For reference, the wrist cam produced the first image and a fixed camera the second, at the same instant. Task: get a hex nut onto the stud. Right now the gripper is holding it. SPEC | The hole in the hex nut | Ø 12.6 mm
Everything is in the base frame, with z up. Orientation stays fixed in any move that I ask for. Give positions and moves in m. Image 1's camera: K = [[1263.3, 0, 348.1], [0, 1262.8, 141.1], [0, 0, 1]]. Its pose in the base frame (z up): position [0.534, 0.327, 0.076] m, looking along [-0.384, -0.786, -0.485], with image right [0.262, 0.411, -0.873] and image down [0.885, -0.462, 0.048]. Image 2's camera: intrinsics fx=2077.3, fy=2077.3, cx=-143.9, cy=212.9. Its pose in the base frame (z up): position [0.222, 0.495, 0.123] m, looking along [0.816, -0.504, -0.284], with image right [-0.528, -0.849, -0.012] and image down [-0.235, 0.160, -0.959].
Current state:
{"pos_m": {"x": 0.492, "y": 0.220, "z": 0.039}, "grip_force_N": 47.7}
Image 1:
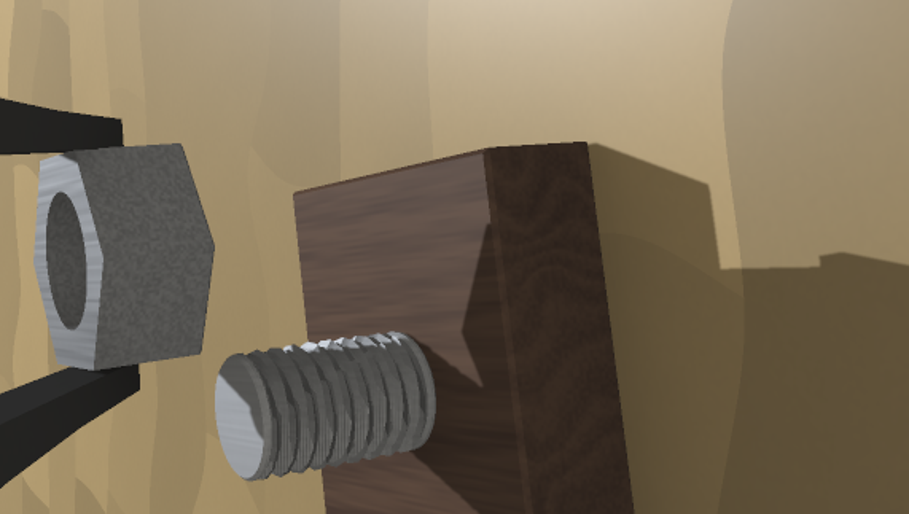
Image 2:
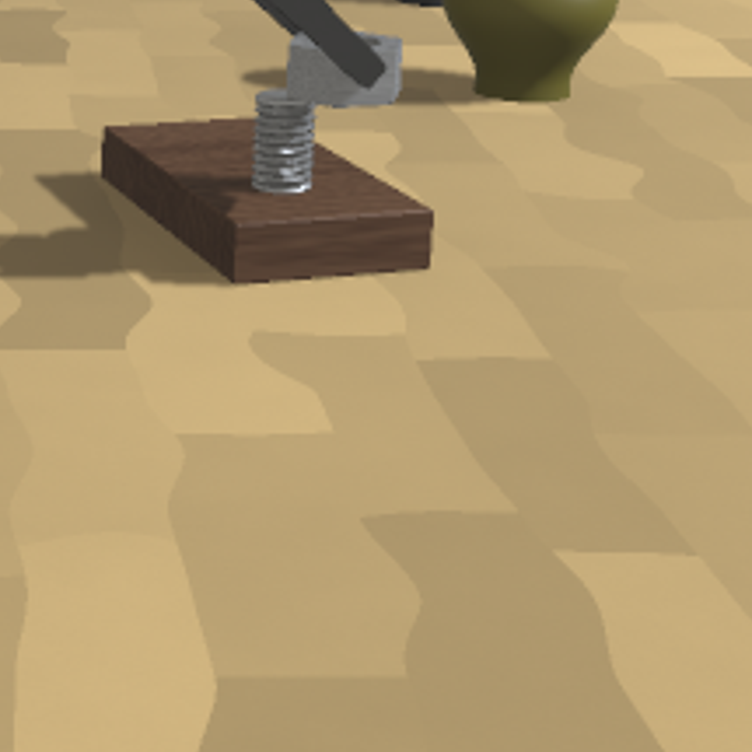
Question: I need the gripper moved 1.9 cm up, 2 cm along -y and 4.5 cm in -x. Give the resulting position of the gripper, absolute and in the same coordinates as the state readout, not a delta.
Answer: {"x": 0.447, "y": 0.200, "z": 0.058}
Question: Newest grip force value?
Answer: 47.7 N
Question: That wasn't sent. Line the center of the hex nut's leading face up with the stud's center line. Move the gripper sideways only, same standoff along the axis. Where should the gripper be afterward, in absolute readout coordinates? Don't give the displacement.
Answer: {"x": 0.509, "y": 0.219, "z": 0.039}
